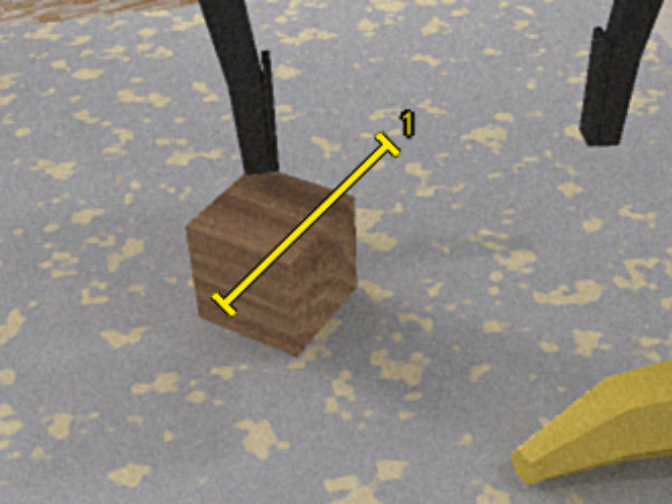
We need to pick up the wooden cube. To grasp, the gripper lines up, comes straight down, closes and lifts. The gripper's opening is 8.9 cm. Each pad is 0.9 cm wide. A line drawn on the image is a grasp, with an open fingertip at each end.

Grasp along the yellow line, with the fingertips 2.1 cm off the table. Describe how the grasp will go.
It's held firmly, and lifts cleanly.
